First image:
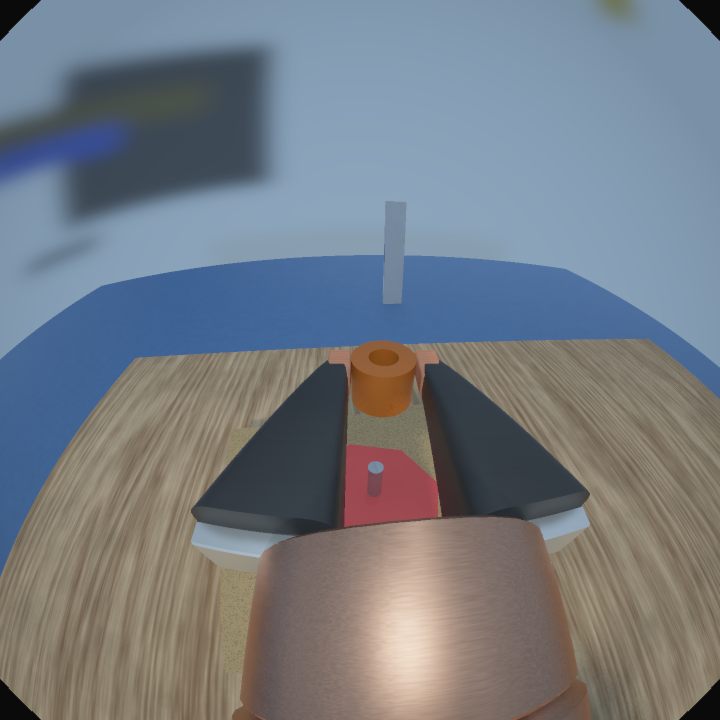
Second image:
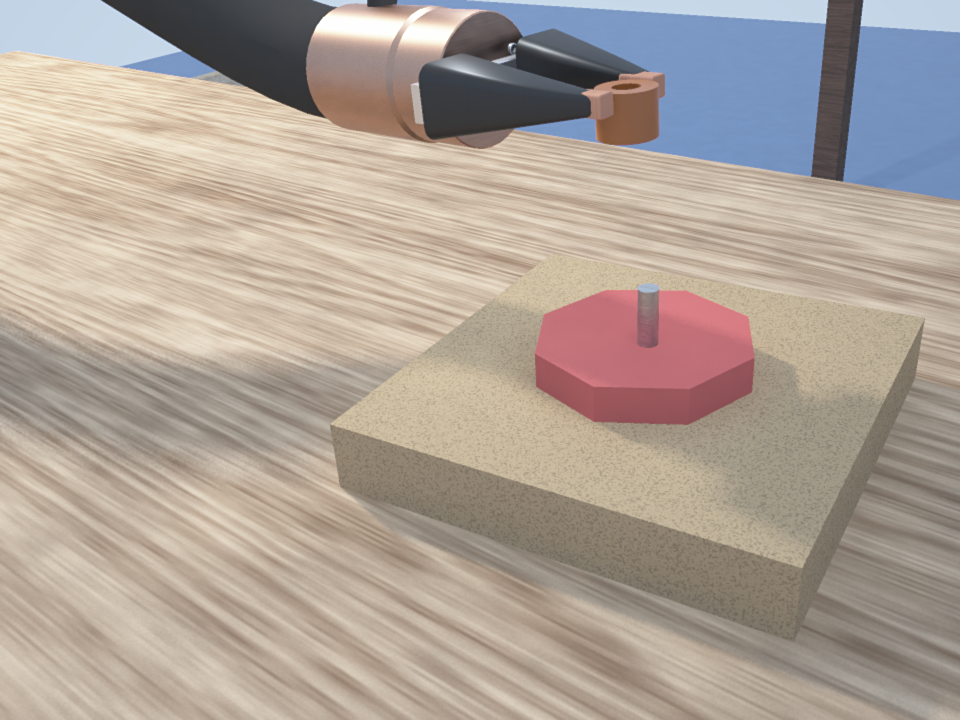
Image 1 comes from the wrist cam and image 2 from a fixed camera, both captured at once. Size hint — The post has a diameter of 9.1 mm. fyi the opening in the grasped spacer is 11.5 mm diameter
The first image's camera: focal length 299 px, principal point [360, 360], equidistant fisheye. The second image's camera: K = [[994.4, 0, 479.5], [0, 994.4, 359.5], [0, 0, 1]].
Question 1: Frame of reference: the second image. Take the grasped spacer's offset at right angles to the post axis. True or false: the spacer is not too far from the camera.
False
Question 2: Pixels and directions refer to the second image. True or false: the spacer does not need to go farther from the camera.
True
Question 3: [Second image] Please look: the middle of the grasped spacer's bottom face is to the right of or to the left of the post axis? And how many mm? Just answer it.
8.9 mm left
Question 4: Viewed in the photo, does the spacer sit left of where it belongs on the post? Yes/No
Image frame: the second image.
Yes
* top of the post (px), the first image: [375, 467]
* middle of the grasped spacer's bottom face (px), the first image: [381, 396]
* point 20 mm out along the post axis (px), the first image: [377, 444]
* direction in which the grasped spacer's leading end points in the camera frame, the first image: [0.00, 0.83, 0.56]
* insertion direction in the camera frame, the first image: [0.00, 0.85, 0.53]
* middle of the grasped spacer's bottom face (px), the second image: [627, 136]
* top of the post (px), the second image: [648, 288]
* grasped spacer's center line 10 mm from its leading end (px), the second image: [626, 111]
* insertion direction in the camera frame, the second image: [0.07, 0.87, 0.48]
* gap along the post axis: 62.0 mm
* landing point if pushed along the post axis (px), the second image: [627, 280]
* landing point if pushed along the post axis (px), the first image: [375, 483]
